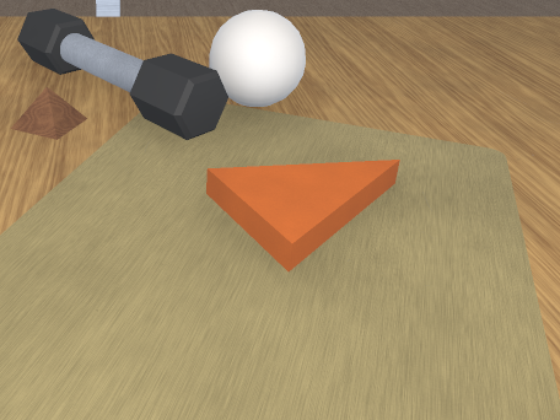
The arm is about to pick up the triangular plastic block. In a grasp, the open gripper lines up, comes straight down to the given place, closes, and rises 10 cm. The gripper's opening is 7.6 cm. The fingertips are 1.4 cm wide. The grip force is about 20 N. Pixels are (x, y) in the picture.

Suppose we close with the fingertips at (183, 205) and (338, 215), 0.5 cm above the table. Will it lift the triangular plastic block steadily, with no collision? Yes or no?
No
